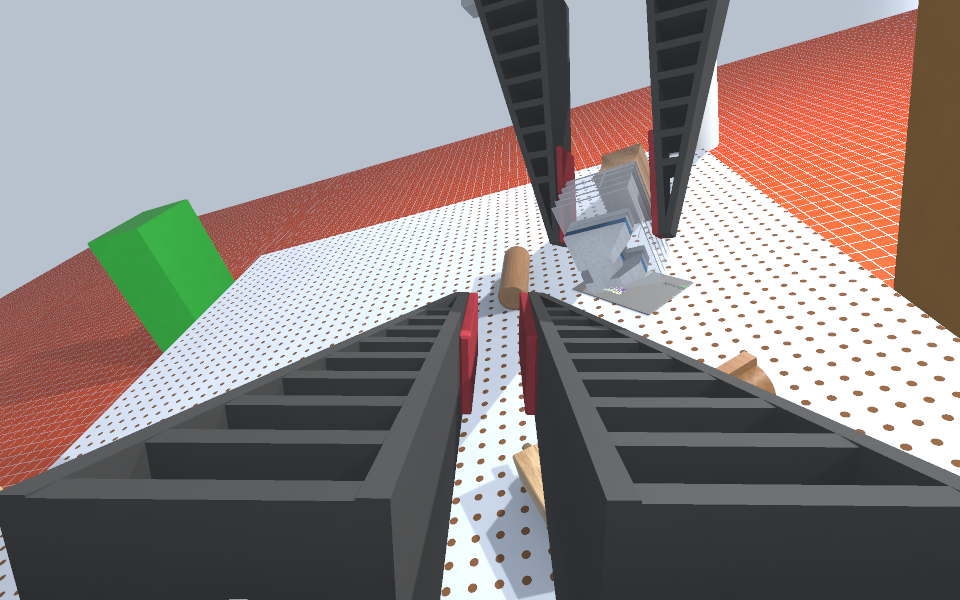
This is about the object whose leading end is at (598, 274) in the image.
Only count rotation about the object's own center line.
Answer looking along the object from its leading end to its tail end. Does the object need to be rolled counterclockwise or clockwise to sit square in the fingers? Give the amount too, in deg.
clockwise, 10.7°

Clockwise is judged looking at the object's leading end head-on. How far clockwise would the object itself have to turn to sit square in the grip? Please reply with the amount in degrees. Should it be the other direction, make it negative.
+10.7

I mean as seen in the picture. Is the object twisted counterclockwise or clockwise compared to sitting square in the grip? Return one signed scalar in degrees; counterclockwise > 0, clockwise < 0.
+10.7
